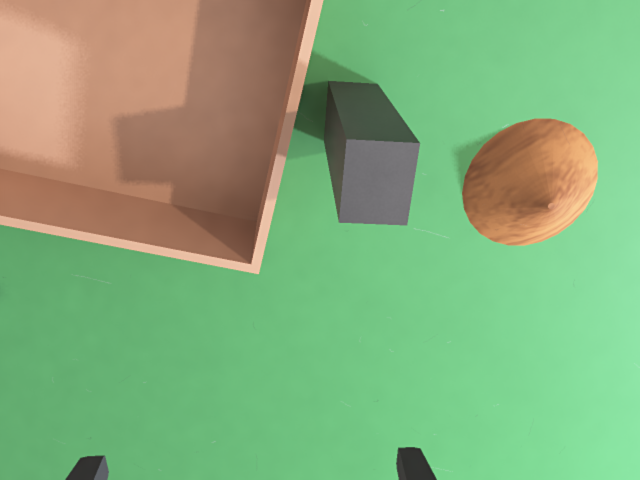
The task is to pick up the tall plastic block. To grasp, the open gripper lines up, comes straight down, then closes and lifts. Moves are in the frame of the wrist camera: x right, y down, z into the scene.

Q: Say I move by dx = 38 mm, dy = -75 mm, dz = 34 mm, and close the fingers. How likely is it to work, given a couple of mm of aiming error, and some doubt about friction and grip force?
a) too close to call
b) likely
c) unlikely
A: a
